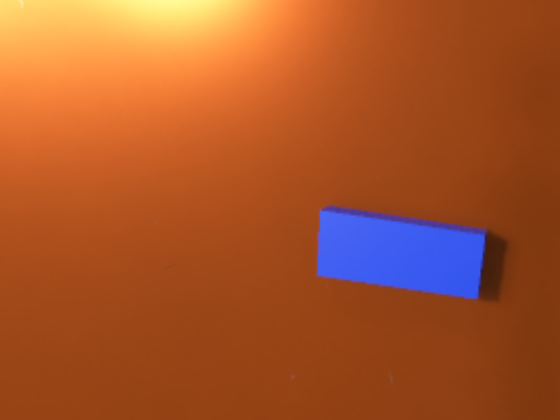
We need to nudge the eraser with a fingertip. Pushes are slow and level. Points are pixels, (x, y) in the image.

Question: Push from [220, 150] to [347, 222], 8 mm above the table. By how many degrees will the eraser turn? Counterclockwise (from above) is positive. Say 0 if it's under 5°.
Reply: 0
